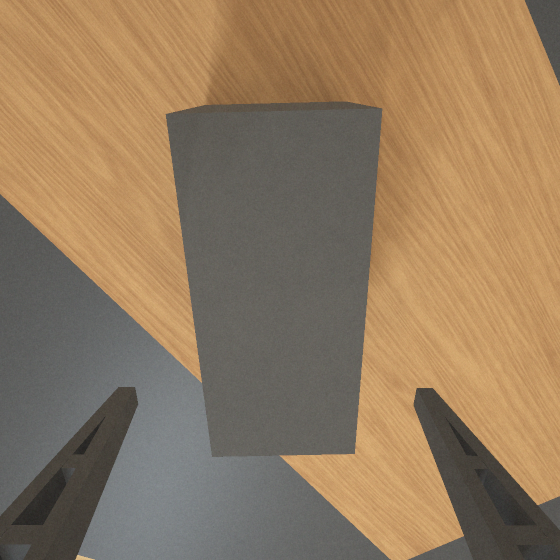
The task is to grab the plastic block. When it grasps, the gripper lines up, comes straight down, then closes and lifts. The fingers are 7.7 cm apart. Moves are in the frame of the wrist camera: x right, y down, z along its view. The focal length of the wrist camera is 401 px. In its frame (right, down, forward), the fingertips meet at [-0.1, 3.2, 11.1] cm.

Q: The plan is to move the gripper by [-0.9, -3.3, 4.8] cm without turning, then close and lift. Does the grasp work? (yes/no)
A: no

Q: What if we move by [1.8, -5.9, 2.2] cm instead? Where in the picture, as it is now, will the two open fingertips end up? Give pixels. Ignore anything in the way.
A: [215, 198] and [447, 199]

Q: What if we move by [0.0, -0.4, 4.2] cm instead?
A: [176, 352] and [377, 353]

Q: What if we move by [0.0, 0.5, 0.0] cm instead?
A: [136, 415] and [414, 416]

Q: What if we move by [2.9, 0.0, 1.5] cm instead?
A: [246, 382] and [491, 383]

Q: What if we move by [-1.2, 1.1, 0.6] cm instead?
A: [103, 425] and [367, 426]

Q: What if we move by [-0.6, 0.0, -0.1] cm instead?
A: [113, 396] and [394, 398]

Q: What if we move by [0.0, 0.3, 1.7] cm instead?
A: [155, 391] and [396, 392]
